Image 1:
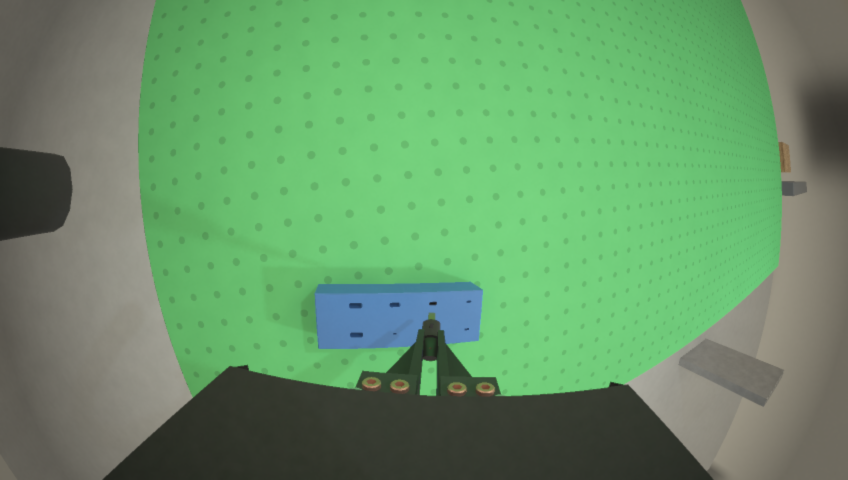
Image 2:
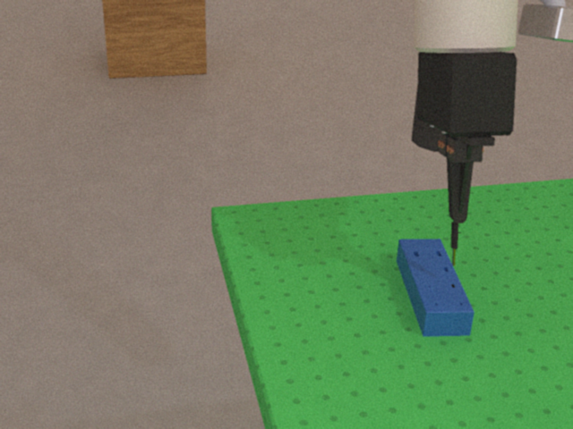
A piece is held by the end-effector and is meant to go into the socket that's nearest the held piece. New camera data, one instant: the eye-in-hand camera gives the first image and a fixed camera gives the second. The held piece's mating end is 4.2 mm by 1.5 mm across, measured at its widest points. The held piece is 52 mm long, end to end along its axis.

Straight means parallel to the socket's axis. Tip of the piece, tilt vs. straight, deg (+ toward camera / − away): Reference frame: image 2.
14°
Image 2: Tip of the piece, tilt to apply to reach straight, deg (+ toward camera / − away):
-14°
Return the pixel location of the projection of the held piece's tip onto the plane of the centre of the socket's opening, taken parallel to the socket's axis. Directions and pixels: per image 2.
(450, 282)
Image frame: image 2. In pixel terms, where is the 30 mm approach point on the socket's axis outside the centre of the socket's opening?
(458, 253)
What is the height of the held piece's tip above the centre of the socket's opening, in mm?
16 mm
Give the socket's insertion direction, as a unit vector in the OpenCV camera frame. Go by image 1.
[-0.23, -0.11, 0.97]
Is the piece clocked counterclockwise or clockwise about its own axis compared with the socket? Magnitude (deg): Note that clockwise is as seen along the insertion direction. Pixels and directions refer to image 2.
Can't tell exactly from this view: somewhere between 17 deg clockwise and 21 deg counterclockwise. A closer look or another angle would help.
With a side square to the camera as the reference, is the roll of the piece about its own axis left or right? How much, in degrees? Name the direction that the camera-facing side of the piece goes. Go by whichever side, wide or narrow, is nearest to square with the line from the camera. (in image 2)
Hard to tell from this view: somewhere between 43 deg left and 36 deg right. A closer look or another angle would help.
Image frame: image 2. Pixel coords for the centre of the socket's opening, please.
(453, 286)
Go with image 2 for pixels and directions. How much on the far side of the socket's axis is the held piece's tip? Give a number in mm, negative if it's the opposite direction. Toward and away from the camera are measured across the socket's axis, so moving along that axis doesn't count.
4
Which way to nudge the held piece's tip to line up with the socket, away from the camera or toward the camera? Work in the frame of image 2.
Toward
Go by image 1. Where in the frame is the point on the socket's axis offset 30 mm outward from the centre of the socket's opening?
(447, 320)
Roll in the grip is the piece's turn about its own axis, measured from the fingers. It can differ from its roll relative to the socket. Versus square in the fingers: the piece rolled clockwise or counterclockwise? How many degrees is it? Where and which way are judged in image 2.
Hard to tell from this view: somewhere between 8 deg clockwise and 29 deg counterclockwise. I'd look again from closer, or from another side.
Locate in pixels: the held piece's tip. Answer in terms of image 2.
(453, 265)
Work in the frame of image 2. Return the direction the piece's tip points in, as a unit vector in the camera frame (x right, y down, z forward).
[0.02, 0.97, 0.24]
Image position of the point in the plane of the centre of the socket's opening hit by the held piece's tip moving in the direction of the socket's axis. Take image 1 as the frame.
(425, 304)
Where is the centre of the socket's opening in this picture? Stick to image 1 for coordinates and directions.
(433, 303)
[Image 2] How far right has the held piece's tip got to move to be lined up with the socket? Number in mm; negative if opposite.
2
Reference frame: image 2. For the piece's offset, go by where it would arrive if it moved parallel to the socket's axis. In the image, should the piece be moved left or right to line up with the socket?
Right
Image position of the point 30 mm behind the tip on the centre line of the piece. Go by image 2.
(454, 227)
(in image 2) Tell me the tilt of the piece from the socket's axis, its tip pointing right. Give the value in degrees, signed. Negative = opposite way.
7
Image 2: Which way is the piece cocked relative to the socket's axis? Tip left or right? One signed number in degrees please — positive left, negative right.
-7
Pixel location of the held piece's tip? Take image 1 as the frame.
(432, 313)
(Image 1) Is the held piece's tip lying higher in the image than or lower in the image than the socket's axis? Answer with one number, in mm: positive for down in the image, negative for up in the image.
1
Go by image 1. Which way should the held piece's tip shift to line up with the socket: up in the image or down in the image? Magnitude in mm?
Up, 1 mm
